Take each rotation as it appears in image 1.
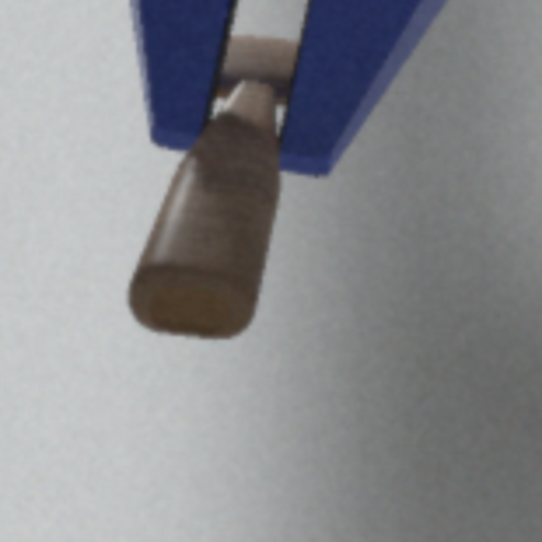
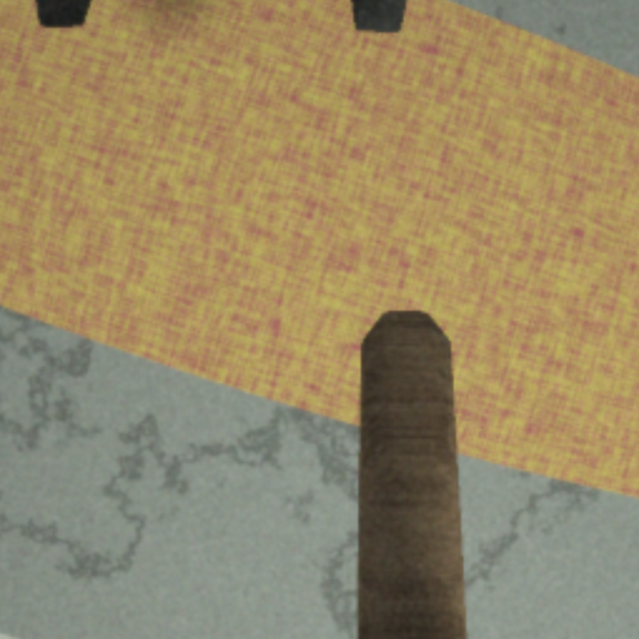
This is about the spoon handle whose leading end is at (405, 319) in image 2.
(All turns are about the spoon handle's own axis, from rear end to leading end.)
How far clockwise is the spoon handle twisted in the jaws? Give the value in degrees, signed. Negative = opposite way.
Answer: -4.2
